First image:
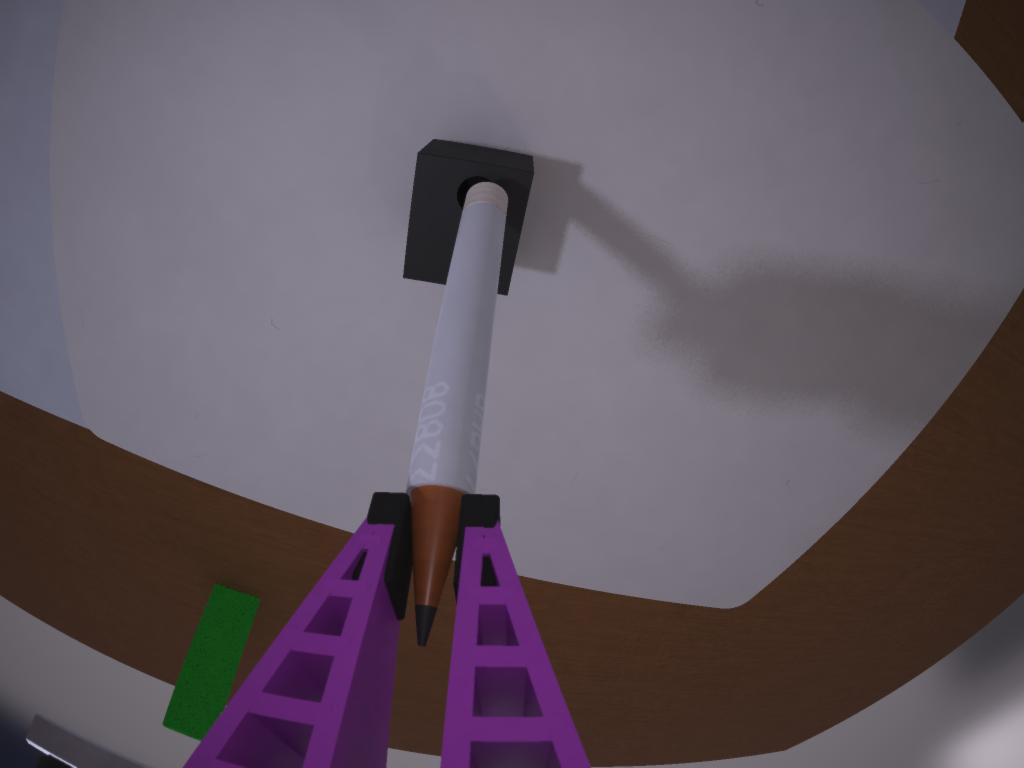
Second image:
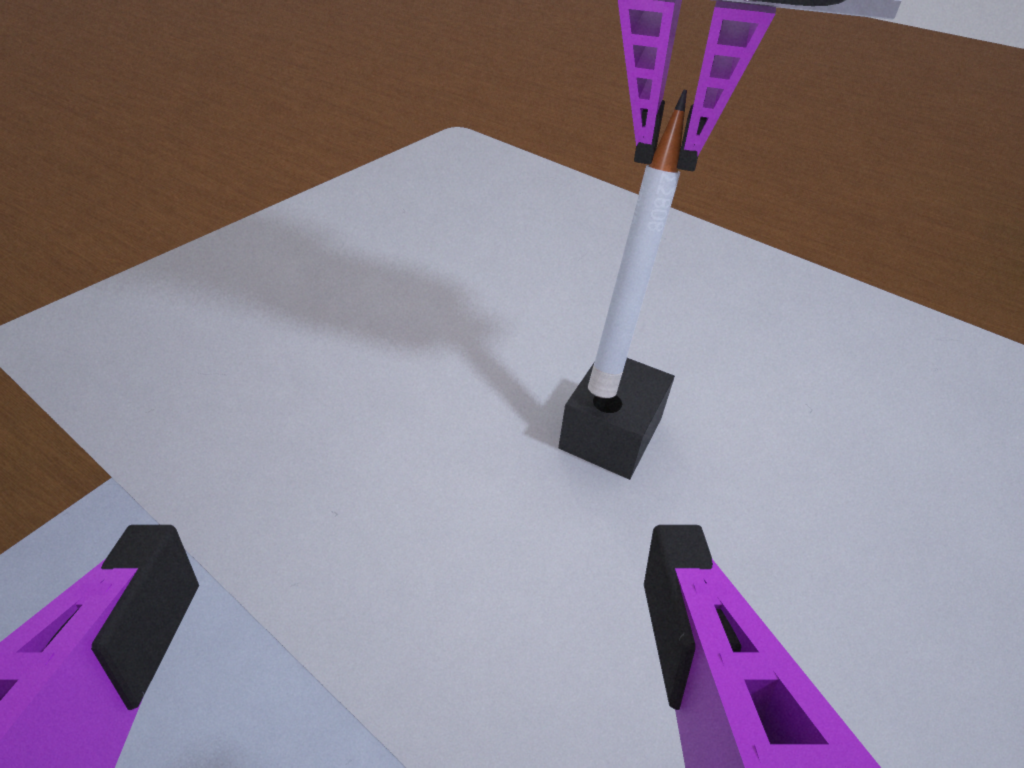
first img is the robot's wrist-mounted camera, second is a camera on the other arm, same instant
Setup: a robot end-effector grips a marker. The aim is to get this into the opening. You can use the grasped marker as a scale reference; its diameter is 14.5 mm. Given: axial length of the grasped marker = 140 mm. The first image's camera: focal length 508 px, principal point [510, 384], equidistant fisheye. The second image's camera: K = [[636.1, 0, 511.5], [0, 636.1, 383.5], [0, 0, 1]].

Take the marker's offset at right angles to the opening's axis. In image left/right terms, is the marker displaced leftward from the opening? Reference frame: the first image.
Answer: No
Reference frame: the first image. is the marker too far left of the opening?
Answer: no
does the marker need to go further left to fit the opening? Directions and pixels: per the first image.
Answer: yes
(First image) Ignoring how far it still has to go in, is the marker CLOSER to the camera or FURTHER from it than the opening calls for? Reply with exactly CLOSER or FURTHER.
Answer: CLOSER
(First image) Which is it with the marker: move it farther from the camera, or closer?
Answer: Move it farther from the camera, 2 mm.
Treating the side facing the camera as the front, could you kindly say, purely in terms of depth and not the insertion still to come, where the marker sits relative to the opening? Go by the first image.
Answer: In front of it
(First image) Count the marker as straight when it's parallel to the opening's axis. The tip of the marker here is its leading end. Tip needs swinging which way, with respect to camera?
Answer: Away from the camera.
